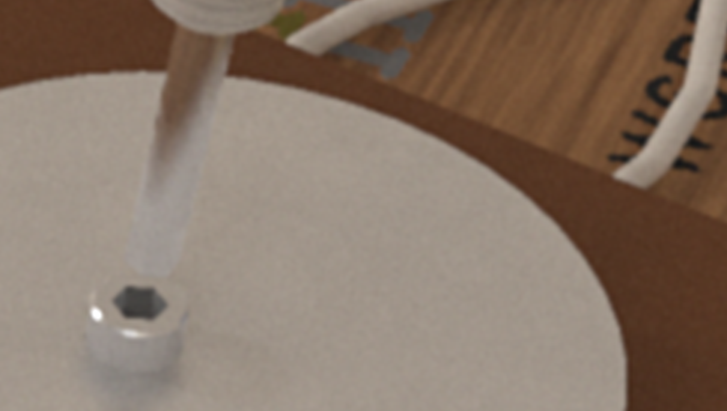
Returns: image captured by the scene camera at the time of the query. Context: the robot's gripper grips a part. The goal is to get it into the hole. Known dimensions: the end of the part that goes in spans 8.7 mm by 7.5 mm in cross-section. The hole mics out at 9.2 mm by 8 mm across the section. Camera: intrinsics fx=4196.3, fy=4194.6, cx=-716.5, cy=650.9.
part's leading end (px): (151, 263)
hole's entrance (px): (140, 302)
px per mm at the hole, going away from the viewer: 4.0
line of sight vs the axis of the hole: 50°
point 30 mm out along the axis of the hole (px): (161, 156)
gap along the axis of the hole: 9.8 mm
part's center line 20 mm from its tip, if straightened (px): (165, 164)
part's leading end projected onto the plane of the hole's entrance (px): (144, 310)

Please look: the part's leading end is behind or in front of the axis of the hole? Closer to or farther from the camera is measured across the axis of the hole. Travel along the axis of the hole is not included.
in front

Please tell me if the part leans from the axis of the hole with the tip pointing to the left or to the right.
left

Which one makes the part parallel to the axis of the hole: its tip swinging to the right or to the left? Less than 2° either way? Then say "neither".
right

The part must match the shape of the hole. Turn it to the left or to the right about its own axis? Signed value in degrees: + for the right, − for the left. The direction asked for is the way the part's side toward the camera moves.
-6

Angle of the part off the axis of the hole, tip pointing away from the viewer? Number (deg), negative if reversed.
0
